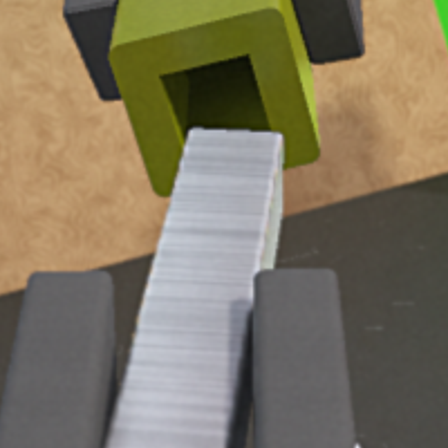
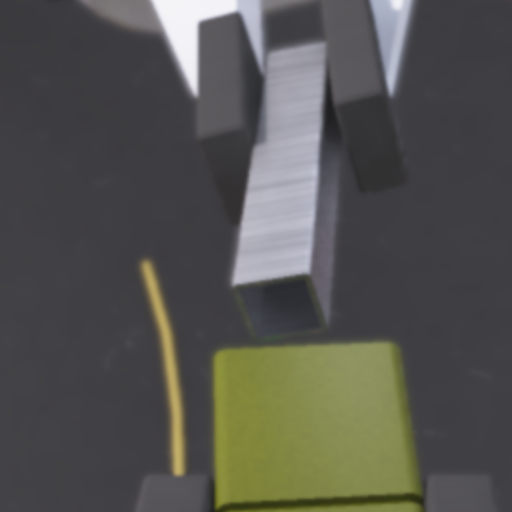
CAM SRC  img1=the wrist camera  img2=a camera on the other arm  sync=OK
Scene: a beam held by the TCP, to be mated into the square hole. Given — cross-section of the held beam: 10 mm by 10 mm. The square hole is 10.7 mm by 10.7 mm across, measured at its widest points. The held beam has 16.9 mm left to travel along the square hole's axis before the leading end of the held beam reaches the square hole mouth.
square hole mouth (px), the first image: [216, 105]
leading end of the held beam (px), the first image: [235, 171]
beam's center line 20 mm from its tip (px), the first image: [212, 281]
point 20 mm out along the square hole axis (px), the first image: [213, 188]
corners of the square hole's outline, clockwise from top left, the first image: [158, 75], [249, 53], [272, 134], [184, 155]
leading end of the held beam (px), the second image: [280, 308]
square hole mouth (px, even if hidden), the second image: [307, 408]
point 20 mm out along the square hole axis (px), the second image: [298, 289]
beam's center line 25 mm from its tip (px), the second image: [294, 187]
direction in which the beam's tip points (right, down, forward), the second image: [-0.03, 0.67, -0.74]
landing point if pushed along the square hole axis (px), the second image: [287, 411]
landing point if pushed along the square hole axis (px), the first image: [236, 102]

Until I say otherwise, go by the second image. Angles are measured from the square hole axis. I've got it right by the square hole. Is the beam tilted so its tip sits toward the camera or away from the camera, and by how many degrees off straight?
Tip toward the camera, 2°

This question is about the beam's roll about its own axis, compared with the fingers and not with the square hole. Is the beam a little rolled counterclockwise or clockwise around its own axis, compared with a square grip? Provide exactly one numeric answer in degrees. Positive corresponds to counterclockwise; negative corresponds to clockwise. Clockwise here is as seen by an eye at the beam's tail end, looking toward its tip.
0

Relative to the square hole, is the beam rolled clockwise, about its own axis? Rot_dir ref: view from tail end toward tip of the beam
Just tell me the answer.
yes

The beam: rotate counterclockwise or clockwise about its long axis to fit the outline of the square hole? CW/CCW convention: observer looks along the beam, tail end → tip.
counterclockwise

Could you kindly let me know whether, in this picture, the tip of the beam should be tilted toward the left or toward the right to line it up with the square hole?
The tip should be tilted toward the right.

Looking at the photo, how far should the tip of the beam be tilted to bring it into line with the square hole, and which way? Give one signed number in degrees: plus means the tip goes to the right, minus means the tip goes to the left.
7°

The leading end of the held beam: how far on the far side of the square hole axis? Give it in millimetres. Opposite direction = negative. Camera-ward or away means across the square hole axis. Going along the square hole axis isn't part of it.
0.1
